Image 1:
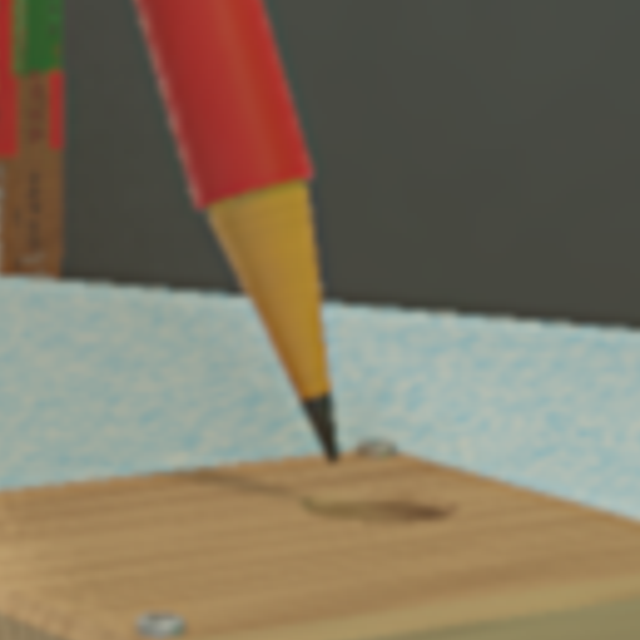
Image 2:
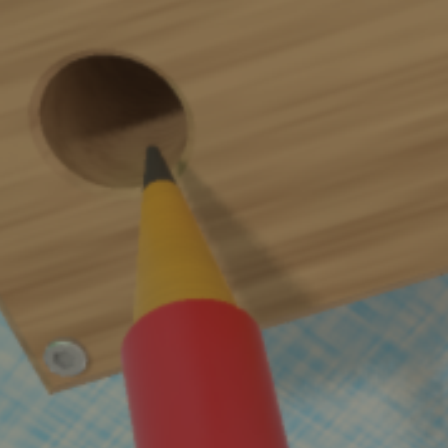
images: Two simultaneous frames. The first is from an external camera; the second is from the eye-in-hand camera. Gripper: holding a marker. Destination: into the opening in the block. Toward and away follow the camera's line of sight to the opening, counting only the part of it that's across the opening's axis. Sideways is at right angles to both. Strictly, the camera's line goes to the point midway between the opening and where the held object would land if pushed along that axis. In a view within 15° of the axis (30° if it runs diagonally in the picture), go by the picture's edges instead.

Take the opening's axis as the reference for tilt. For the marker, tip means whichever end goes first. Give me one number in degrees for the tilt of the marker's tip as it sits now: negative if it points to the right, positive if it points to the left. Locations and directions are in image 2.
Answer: +19°
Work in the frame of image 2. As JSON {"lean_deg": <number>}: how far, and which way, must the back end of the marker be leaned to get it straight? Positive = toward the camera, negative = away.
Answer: {"lean_deg": 8}
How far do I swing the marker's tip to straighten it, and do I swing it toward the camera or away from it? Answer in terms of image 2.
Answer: 8°, away from the camera
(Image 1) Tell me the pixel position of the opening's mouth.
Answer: (378,506)
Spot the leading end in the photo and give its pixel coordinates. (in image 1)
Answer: (334,462)
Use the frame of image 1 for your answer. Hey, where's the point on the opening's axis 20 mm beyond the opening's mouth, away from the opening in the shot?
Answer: (382,333)
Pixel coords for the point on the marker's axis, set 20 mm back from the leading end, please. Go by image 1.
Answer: (285,294)
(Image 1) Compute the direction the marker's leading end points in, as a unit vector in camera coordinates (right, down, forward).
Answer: [0.28, 0.96, -0.07]
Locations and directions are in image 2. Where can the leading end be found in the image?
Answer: (152,149)
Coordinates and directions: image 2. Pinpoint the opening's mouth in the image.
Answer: (112,126)
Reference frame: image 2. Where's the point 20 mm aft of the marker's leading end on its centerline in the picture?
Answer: (176,269)
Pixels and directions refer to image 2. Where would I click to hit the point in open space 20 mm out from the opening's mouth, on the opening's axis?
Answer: (78,202)
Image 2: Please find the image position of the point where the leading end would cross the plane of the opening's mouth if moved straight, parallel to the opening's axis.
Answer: (159,131)
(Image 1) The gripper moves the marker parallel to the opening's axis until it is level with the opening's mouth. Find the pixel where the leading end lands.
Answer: (334,506)
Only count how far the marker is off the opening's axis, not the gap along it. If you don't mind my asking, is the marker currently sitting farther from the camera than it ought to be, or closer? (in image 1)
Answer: closer
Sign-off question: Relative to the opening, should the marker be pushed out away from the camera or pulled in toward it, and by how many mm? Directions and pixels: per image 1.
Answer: Out away from the camera, 1.0 mm
